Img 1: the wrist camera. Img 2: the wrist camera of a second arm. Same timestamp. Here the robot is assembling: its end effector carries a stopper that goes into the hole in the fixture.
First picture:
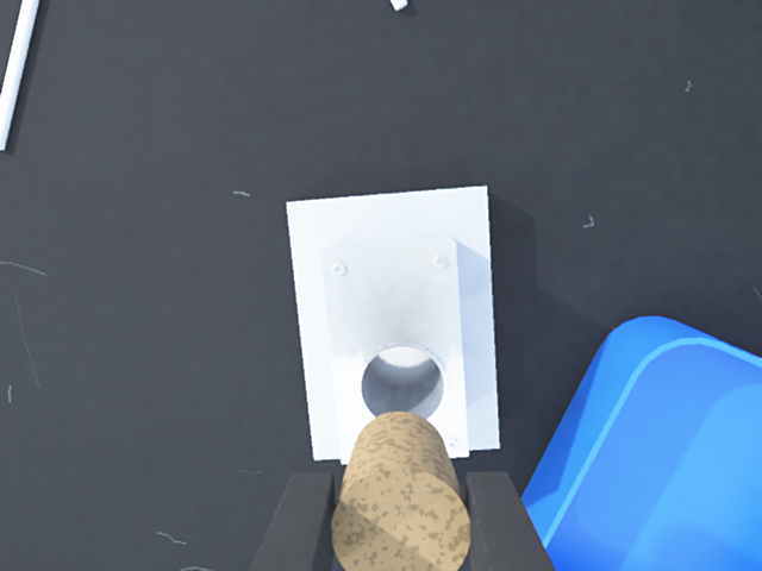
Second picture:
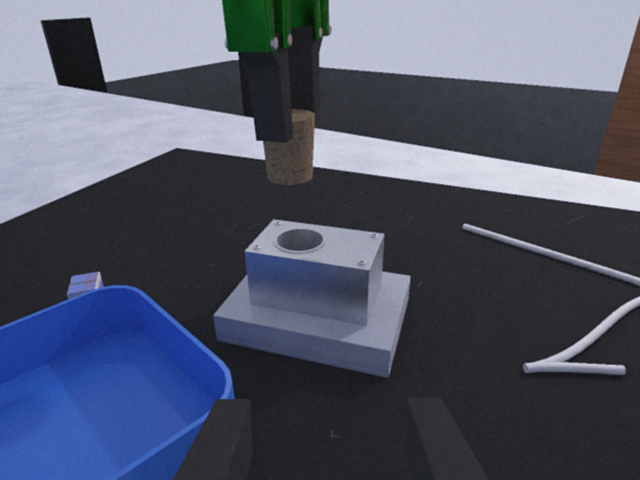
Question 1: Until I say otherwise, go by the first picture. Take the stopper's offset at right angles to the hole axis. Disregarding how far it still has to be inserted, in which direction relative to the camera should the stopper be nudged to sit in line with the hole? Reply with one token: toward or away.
toward

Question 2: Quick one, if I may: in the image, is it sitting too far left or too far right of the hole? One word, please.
left
